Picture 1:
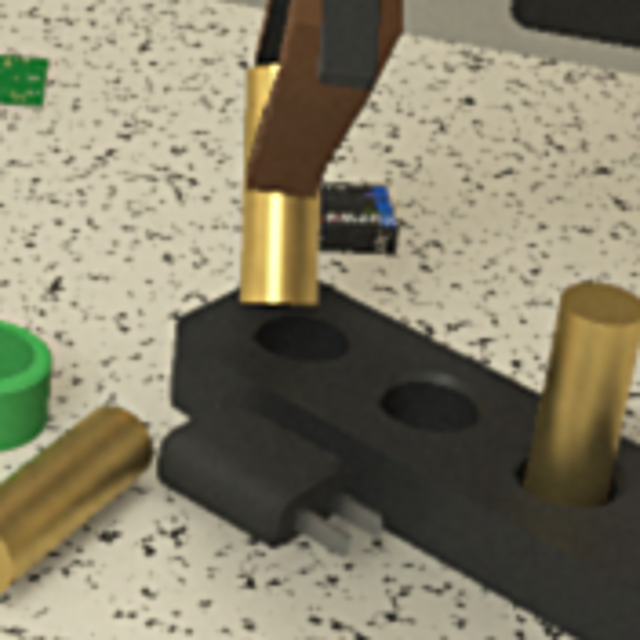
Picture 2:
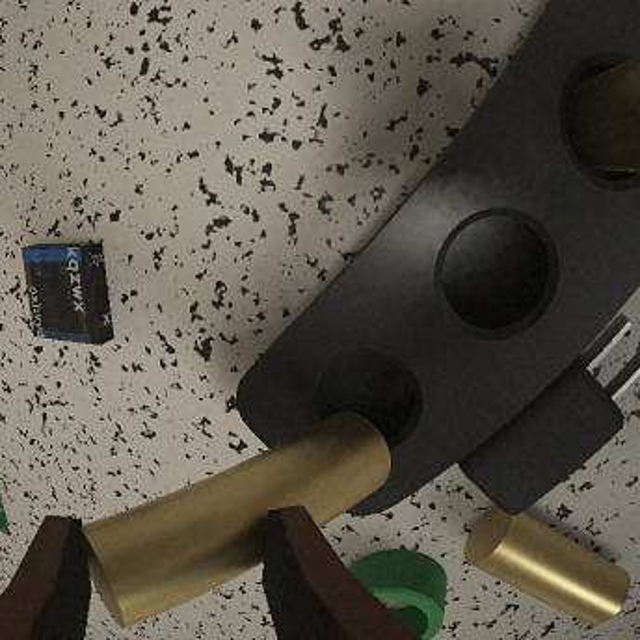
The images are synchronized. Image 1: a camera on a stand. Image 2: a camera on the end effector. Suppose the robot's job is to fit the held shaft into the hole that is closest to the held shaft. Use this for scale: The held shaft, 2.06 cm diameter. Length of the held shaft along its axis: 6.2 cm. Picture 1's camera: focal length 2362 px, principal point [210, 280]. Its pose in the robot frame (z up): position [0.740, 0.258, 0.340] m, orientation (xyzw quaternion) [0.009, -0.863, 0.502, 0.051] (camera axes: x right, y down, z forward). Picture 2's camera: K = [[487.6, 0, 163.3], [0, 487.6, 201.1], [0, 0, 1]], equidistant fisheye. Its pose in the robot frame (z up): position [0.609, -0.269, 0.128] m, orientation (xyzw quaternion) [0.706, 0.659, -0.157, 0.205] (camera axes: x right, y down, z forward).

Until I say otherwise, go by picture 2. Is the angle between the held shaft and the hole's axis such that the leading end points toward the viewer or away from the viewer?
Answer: Toward
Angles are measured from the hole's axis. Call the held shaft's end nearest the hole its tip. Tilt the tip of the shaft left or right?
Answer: Left
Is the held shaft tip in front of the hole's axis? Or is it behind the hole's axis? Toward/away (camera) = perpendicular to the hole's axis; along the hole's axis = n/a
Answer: Behind
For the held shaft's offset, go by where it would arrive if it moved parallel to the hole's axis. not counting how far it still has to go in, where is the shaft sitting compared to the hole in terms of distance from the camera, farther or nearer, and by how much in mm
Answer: farther, 7.5 mm
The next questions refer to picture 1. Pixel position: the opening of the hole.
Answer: [303, 333]
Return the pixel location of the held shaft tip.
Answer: [278, 303]
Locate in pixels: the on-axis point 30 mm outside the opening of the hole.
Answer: [316, 234]
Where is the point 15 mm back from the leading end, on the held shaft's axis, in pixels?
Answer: [279, 247]
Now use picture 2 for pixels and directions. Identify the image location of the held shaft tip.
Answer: [355, 451]
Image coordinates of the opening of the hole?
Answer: [362, 405]
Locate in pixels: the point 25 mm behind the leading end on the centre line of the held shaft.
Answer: [270, 501]
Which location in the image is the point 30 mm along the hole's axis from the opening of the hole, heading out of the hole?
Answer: [338, 477]
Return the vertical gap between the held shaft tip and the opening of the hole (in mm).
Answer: 8.6 mm
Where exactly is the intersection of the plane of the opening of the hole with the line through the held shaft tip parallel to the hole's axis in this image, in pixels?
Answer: [361, 432]
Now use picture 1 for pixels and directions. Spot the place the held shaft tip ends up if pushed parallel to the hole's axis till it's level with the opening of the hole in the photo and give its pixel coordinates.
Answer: [274, 331]
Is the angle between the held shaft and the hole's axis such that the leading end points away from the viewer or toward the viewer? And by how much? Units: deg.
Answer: Toward, 32°
